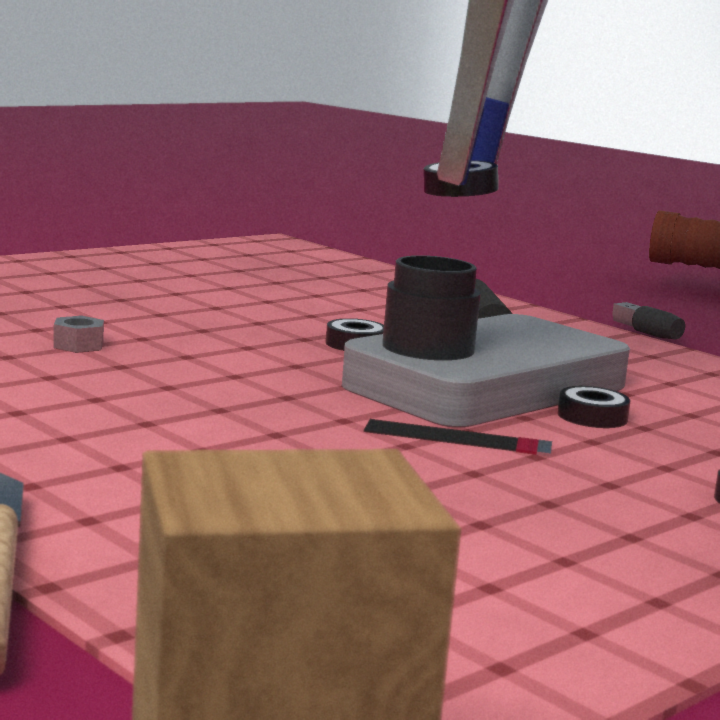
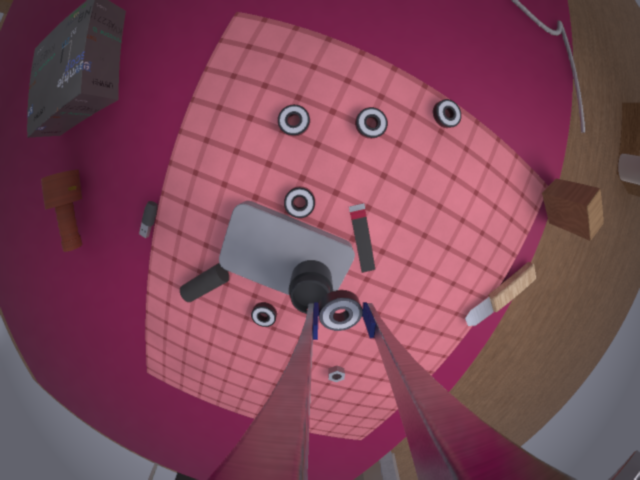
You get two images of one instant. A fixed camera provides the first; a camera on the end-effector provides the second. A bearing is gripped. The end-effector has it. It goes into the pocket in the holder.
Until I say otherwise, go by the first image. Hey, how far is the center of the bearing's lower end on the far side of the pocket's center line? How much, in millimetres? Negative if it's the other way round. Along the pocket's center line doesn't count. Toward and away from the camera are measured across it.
-18.5
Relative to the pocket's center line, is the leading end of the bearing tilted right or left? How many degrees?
right, 7°
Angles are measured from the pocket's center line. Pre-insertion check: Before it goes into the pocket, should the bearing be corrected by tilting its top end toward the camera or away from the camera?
Its top end should be tilted 2° away from the camera.
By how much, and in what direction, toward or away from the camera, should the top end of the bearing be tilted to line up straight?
2° away from the camera
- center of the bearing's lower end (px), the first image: (461, 189)
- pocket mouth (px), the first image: (436, 263)
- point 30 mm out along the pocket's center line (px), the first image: (445, 169)
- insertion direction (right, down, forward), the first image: [-0.08, 0.96, 0.26]
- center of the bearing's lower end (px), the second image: (339, 306)
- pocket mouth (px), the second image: (310, 298)
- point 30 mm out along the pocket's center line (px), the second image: (309, 327)
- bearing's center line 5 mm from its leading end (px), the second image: (340, 313)
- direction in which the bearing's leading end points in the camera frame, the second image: [-0.08, -0.41, 0.91]
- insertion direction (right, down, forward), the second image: [-0.01, -0.31, 0.95]
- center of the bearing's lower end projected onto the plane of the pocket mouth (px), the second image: (335, 283)
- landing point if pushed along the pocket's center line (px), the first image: (452, 276)
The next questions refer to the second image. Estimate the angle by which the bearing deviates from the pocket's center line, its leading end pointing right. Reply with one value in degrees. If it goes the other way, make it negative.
-4
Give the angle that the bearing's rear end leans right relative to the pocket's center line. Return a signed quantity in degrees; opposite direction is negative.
4
